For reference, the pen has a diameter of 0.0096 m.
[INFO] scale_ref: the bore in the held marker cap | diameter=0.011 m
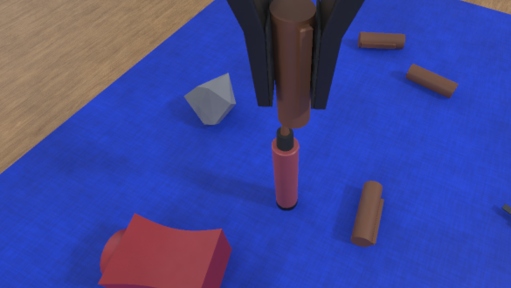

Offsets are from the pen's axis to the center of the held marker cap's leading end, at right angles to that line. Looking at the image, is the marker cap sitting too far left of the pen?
No
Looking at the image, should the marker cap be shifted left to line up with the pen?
Yes
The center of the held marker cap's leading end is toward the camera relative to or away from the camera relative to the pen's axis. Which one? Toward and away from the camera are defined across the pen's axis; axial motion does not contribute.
Toward
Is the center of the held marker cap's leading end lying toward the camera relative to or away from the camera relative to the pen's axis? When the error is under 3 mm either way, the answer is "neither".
Toward
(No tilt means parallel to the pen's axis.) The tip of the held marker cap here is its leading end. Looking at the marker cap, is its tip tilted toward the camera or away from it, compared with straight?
away
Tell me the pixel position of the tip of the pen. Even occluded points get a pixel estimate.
(284, 123)
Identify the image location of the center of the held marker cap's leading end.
(293, 116)
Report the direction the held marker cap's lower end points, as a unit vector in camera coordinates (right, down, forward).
[-0.04, 0.45, 0.89]
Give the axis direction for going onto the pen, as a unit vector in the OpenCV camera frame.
[-0.05, 0.49, 0.87]
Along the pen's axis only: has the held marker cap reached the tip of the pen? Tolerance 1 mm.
No
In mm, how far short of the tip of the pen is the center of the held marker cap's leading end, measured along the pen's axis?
15.0 mm
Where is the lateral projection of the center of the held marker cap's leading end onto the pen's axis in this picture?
(284, 99)
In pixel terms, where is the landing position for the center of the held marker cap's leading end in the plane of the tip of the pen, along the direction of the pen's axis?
(293, 140)
